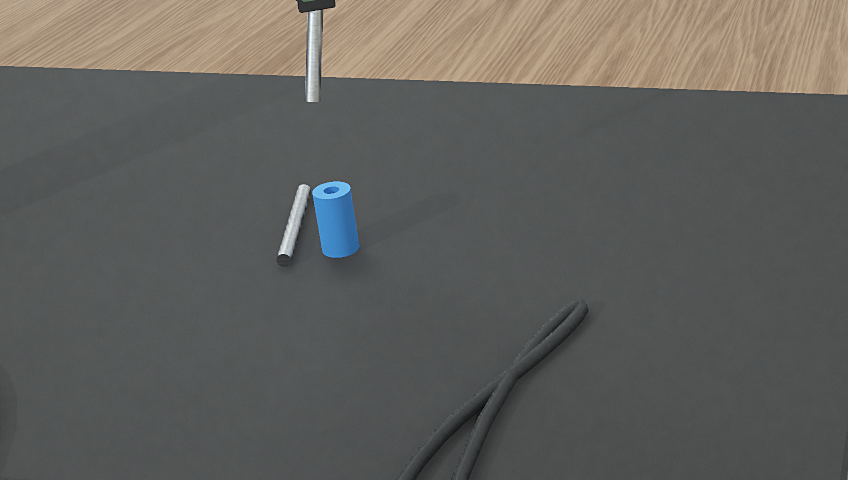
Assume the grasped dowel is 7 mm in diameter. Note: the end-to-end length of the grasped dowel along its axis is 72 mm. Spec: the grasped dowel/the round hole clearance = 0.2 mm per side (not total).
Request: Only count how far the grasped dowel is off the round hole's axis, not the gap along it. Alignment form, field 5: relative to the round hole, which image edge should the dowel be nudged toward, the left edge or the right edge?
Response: Right edge

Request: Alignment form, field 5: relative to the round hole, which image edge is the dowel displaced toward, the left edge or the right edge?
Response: Left edge

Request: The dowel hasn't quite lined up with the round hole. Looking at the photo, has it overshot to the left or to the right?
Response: It has overshot to the left.

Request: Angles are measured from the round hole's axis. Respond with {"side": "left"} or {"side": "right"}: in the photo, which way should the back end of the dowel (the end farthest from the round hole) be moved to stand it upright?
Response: {"side": "left"}

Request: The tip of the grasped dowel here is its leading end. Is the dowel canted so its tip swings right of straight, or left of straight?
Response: Left

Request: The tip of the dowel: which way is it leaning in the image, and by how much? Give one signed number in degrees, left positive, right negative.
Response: 11°

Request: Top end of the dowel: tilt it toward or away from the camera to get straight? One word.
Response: toward

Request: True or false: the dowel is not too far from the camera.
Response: False

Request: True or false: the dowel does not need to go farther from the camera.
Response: True
